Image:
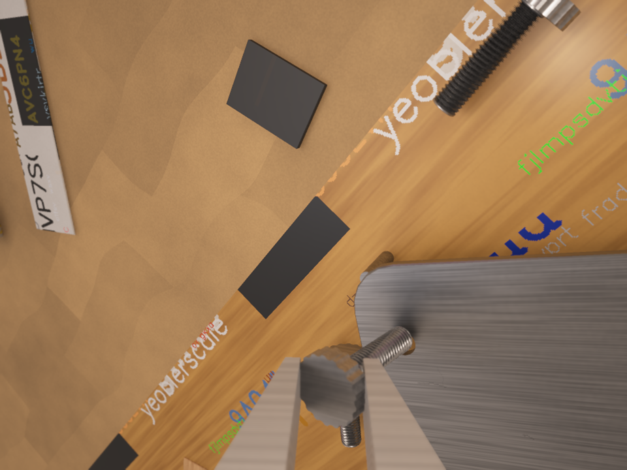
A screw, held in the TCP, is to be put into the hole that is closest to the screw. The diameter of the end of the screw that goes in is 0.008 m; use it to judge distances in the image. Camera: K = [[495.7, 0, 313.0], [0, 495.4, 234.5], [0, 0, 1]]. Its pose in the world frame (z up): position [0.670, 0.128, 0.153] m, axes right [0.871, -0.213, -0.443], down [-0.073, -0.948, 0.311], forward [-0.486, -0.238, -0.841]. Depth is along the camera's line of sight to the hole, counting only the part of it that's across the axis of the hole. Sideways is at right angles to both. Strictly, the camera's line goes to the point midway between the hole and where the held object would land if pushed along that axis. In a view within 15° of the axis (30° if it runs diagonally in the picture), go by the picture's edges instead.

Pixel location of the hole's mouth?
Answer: (402, 343)
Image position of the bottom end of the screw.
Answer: (401, 338)
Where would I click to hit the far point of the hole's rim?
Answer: (396, 352)
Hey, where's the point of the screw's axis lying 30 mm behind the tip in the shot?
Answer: (342, 379)
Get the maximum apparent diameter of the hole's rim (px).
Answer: 28 px
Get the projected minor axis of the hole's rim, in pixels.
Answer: 22 px
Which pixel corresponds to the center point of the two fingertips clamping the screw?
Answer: (331, 377)
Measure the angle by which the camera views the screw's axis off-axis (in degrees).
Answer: 38°
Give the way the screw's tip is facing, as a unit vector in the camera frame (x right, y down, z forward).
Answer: [0.64, -0.20, 0.74]
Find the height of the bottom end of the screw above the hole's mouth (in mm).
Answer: 2.0 mm
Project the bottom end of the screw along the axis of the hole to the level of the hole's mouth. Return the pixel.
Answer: (403, 335)
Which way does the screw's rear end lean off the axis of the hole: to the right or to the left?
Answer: Left
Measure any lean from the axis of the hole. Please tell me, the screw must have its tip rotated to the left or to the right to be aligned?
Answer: To the left.
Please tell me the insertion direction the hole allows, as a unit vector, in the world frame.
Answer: [0.00, 0.00, -1.00]
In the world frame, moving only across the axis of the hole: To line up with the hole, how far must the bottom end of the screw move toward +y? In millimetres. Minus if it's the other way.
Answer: -2.9
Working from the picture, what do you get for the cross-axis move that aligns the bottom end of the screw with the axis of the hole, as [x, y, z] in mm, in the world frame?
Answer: [-0.9, -2.9, 0.0]
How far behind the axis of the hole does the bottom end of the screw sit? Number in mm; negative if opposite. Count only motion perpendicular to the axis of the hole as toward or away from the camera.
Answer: -2.8
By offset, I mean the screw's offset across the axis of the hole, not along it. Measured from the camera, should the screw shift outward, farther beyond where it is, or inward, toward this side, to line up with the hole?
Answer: Outward
